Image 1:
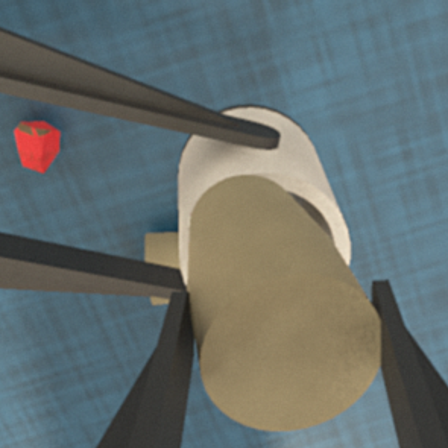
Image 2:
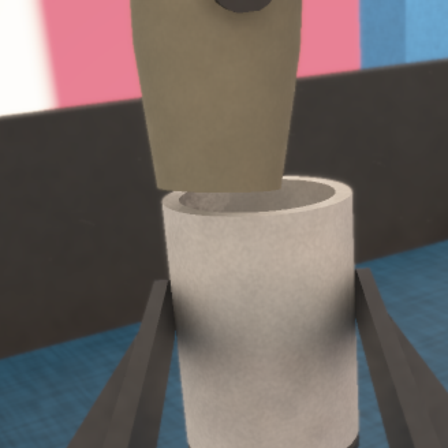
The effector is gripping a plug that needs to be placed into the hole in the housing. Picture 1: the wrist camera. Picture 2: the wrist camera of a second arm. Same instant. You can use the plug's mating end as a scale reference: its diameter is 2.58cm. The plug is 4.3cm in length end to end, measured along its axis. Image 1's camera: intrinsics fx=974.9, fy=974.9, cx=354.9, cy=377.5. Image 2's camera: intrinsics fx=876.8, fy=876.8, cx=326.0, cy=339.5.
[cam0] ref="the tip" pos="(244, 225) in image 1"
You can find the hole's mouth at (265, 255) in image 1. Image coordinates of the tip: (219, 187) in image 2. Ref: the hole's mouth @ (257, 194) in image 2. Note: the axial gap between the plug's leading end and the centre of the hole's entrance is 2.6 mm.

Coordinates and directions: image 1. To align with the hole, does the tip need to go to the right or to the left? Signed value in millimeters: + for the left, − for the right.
-2.9

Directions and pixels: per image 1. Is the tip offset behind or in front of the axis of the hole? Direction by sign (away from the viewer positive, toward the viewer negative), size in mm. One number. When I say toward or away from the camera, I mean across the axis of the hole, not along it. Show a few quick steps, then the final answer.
Image 1: tip at (244, 225), hole at (265, 255)
Image 2: tip at (219, 187), hole at (257, 194)
Let g be the gap along the axis, d the offset away from image 1's camera, and s the offset to the right in image 1
s ≈ -2.9 mm
In image 1 it looks -5.9 mm out along the axis: 0.4 g + 0.92 d + 0.02 s = -5.9
In image 2 it looks 1.4 mm out along the axis: 0.98 g + 0.07 d + 0.19 s = 1.4
Solving: g = 2.5 mm, d = -7.4 mm
So: -7.4

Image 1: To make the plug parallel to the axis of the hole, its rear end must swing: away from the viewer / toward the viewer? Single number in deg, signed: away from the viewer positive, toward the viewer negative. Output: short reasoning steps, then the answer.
If it were straight, the plug would be seen about 21° from end-on
It's seen about 28° from end-on
Its rear end leans 28 - 21 = 7° away from the viewer, so its tip points toward the viewer
So: -7
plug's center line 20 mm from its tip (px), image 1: (264, 279)
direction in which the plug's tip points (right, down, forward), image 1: [-0.26, -0.56, 0.79]
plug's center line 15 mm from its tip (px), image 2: (218, 90)
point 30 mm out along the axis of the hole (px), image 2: (244, 3)
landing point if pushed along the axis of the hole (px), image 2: (221, 203)
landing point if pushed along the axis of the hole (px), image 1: (243, 220)
